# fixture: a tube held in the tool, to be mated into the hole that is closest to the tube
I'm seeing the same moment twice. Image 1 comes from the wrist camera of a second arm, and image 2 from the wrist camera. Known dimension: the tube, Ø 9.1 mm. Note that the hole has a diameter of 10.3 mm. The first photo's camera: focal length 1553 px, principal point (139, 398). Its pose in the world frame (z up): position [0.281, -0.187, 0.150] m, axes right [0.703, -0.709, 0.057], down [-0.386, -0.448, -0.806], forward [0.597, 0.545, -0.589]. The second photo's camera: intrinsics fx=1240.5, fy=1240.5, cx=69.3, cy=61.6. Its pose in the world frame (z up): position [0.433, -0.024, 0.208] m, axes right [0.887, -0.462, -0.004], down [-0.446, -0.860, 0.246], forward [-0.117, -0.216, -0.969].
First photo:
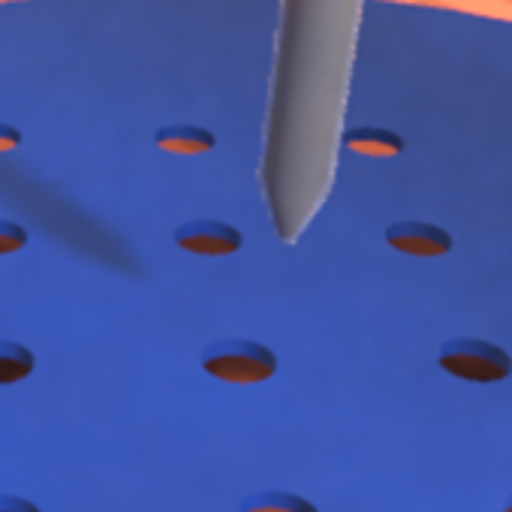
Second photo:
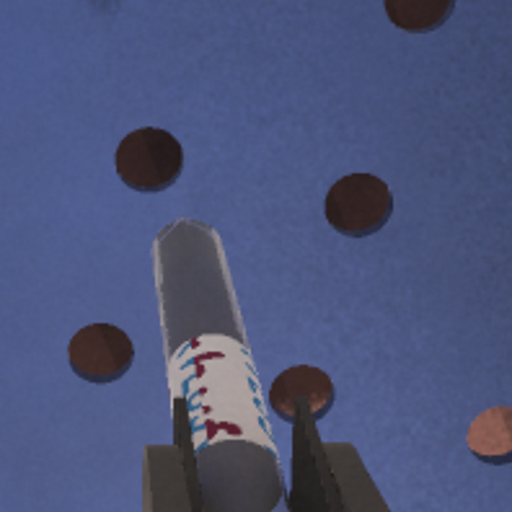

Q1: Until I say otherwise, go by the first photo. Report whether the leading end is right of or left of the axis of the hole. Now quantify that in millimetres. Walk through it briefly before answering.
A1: Leading end at (285, 239), hole at (238, 360)
Gap along the axis ≈ 19.6 mm
Pushed straight in, it lands at (268, 368)
Its miss has a component of 30.7 px right
Scale that way ≈ 7.57 px/mm
Offset = 30.7 / 7.57 = 4.1 mm
Answer: Right, 4.1 mm
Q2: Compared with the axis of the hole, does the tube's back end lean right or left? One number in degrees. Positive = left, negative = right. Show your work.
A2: Leading end at (285, 239)
30 mm back along its center line: (319, 14)
If it were straight, that would be at (315, 10)
The difference has a component of 4.4 px right
At about 8.88 px/mm, that's 4.4 / 8.88 = 0.5 mm
Its back end leans asin(0.5 / 30) = 1° that way, so its leading end points left
Answer: -1
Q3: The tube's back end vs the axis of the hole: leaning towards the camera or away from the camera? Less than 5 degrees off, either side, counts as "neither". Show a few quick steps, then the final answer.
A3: Leading end at (285, 239)
30 mm back along its center line: (319, 14)
If it were straight, that would be at (315, 10)
The difference has a component of 3.9 px towards the camera
At about 3.37 px/mm, that's 3.9 / 3.37 = 1.2 mm
Its back end leans asin(1.2 / 30) = 2° that way, so its leading end points away from the camera
Answer: neither
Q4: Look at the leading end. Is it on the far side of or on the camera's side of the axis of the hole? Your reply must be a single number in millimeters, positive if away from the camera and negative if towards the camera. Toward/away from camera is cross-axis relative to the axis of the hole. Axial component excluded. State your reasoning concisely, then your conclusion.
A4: The first photo: leading end at (285, 239), hole at (238, 360)
The second photo: leading end at (182, 225), hole at (149, 160)
Let g be the gap along the axis, d the offset away from the first photo's camera, and s the offset to the right in the first photo
s ≈ 4.1 mm
In the first photo it looks 15.6 mm out along the axis: 0.83 g + 0.56 d - 0.01 s = 15.6
In the second photo it looks 9.3 mm out along the axis: 0.33 g - 0.77 d + 0.55 s = 9.3
Solving: g = 19.4 mm, d = -0.8 mm
Answer: -0.8
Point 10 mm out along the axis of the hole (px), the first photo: (246, 297)
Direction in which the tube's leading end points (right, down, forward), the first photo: [-0.07, 0.78, 0.62]
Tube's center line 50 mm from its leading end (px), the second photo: (225, 443)
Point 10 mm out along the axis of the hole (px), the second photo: (153, 183)
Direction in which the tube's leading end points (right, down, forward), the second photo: [0.01, -0.29, 0.96]
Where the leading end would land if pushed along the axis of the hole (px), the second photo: (171, 176)
